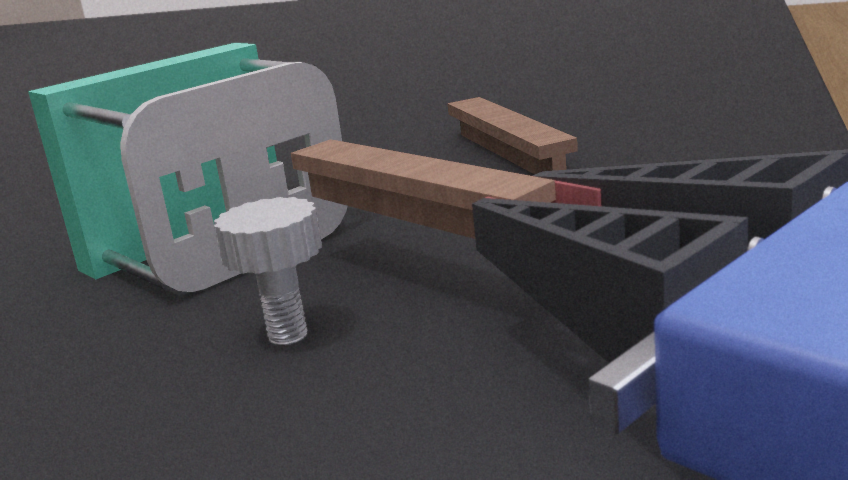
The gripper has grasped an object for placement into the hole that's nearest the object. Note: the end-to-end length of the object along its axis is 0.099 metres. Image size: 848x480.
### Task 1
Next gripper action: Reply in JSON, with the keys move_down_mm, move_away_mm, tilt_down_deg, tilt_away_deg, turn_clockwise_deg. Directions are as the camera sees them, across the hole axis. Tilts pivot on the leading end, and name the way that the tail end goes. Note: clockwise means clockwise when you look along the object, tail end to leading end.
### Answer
{"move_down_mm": 0.3, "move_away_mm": 0.1, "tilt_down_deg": 0, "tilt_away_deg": 0, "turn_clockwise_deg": 0}
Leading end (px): (314, 170)
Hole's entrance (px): (293, 166)
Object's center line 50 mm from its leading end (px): (413, 192)
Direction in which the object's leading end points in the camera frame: [-0.69, -0.19, 0.69]
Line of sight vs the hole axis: 37°
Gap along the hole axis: 13 mm
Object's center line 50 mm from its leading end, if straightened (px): (413, 192)
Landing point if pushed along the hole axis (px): (293, 165)
